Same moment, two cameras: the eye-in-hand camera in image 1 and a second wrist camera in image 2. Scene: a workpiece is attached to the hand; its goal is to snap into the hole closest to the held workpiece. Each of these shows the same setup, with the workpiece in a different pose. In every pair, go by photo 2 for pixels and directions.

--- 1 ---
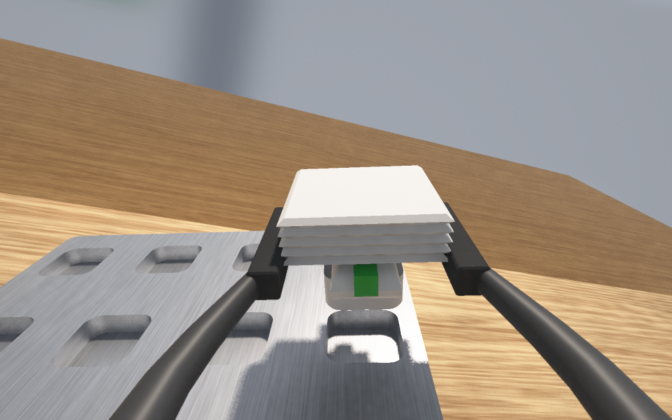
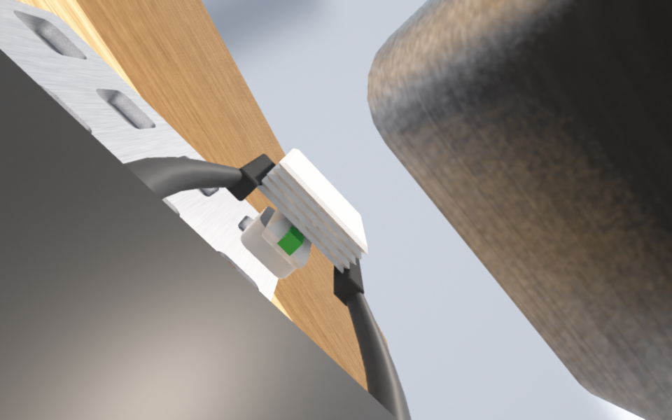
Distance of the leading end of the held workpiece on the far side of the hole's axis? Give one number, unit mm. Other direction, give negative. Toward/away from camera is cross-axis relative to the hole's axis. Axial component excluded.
0.0

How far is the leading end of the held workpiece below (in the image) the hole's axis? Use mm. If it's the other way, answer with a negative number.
0.0

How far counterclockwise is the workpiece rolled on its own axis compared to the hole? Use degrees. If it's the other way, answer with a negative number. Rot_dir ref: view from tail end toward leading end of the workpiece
0

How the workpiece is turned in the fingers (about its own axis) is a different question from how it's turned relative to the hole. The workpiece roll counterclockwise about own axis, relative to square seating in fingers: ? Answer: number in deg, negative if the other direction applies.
0
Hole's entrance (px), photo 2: (232, 280)
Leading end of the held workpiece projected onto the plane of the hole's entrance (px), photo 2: (232, 280)

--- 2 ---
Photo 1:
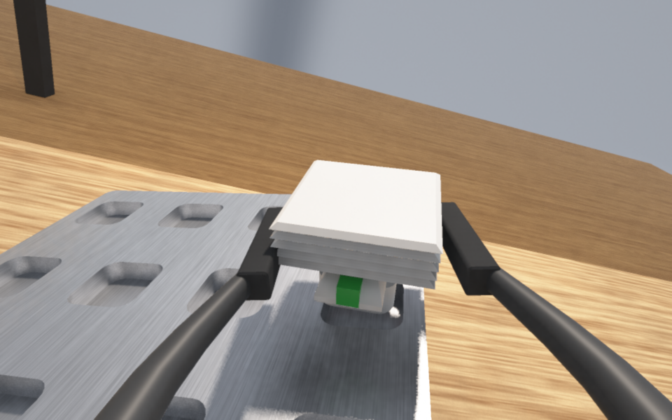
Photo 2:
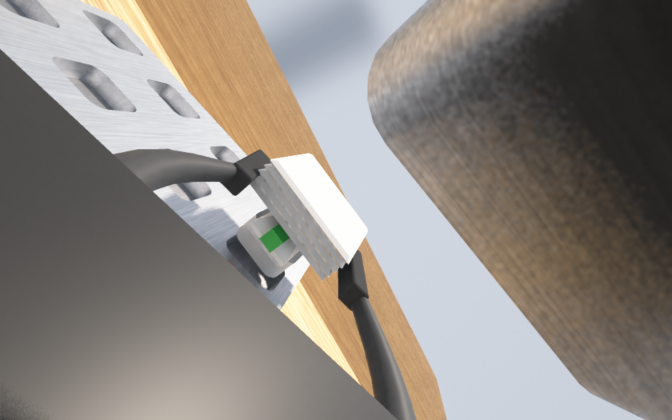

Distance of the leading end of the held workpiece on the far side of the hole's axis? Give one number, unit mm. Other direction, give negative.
3.1

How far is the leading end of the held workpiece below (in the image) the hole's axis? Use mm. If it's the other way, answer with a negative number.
-1.6

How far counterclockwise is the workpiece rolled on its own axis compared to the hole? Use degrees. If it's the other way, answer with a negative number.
-3

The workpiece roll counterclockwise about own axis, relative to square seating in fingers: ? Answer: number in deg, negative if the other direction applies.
-12
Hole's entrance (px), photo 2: (257, 258)
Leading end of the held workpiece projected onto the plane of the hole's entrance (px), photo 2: (257, 253)

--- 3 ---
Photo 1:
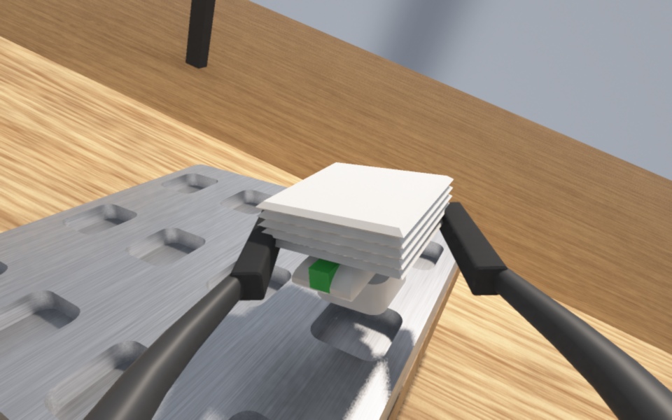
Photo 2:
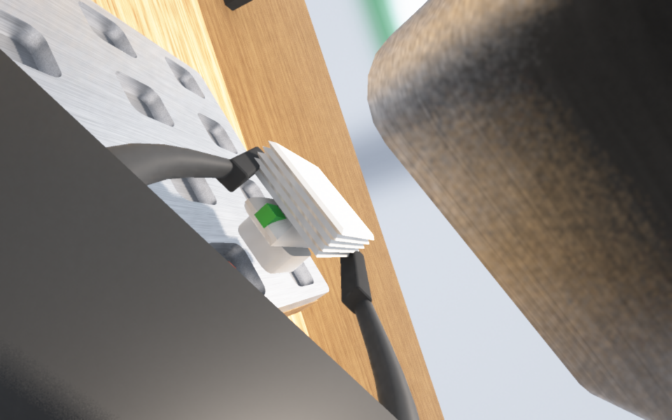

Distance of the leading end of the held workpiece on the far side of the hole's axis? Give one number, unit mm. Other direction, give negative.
2.9

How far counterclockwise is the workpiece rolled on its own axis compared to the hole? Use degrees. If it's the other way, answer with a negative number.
-1

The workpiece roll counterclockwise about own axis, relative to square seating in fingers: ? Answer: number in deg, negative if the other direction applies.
-29
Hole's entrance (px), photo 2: (238, 269)
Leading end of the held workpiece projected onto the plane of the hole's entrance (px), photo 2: (241, 268)
